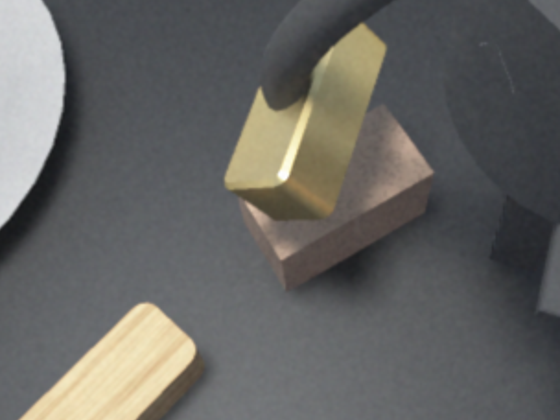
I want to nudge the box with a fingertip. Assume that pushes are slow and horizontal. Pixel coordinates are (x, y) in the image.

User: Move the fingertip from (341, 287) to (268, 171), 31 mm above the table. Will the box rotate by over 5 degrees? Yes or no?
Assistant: Yes
